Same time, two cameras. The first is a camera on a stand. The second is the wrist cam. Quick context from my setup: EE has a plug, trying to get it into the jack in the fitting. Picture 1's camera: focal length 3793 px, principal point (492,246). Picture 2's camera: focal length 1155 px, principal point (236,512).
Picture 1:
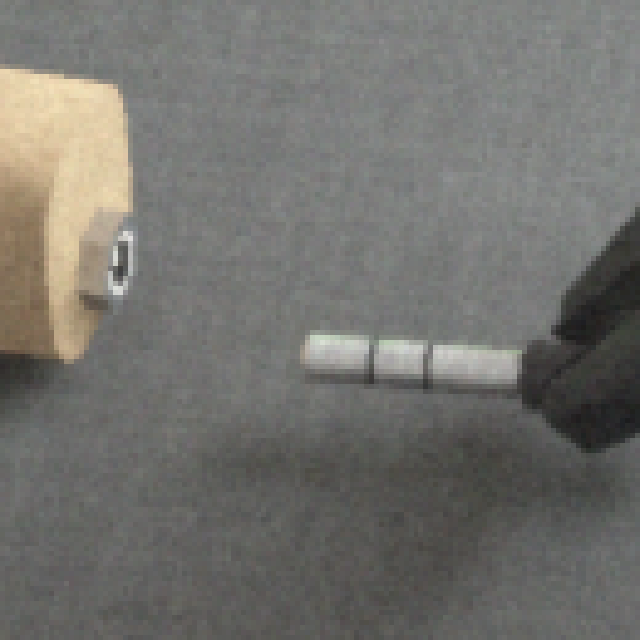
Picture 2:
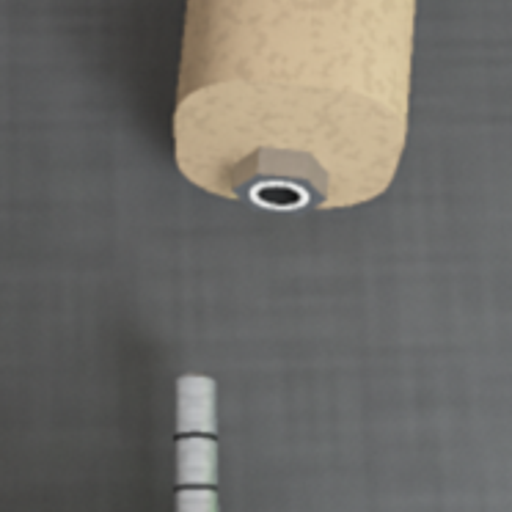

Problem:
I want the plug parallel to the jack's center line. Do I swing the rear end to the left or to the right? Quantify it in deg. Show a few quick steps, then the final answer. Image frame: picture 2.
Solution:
Leading end at (194,377)
10 mm back along its center line: (195,443)
If it were straight, that would be at (187,443)
The difference has a component of 7.5 px to the right
At about 6.91 px/mm, that's 7.5 / 6.91 = 1.1 mm
Its rear end leans asin(1.1 / 10) = 6° that way, so its leading end points to the left
So: Left, 6°
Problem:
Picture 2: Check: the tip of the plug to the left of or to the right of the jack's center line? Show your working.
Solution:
Leading end at (194,377), jack at (279,195)
Gap along the axis ≈ 28.7 mm
Pushed straight in, it lands at (212,195)
Its miss has a component of 65.9 px to the left
Scale that way ≈ 6.66 px/mm
Offset = 65.9 / 6.66 = 9.9 mm
So: Left
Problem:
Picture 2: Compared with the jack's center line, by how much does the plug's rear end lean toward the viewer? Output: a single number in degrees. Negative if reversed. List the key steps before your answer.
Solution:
If it were straight, the plug would be seen about 73° from end-on
It's seen about 72° from end-on
Its rear end leans 73 - 72 = 1° toward the viewer, so its leading end points away from the viewer
So: +1
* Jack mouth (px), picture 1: (121,263)
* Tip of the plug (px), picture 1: (303,356)
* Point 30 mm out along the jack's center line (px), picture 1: (333,298)
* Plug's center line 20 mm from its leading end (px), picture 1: (452,368)
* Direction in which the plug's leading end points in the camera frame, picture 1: [-0.99, -0.08, 0.12]
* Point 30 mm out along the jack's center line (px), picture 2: (261,388)
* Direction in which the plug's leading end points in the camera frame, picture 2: [-0.02, -0.98, 0.19]
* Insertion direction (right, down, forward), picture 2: [0.09, -0.98, 0.18]
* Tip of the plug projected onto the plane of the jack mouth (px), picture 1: (99,322)
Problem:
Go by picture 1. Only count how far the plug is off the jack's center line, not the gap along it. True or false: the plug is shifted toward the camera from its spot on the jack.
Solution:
True
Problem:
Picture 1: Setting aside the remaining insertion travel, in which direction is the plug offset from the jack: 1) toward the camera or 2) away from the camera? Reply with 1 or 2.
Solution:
1
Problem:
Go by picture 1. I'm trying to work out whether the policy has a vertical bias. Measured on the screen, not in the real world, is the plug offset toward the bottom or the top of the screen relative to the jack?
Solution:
Bottom
